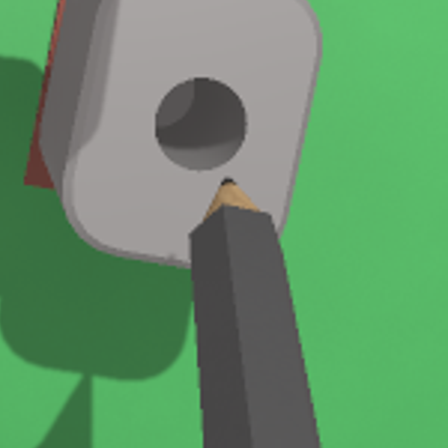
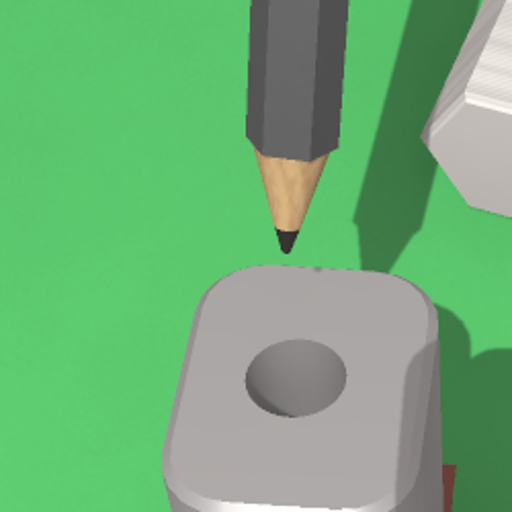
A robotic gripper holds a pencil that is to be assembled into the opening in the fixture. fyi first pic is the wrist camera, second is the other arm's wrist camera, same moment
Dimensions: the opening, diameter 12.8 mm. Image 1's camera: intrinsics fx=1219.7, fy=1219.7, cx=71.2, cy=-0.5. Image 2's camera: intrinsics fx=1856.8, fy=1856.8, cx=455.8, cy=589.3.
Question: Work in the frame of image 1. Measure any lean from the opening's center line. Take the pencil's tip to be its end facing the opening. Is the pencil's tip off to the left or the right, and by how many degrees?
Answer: The right, 8°
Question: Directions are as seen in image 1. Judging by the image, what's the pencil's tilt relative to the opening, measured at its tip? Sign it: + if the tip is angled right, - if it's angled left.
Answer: 8°
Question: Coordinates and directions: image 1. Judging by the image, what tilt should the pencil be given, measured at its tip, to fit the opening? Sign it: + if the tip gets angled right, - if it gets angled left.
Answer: -8°
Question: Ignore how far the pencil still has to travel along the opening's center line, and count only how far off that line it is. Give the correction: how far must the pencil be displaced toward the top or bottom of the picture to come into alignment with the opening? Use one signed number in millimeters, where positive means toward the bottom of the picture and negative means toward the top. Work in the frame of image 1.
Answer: -4 mm
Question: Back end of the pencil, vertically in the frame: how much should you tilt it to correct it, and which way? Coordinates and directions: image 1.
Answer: 18°, up
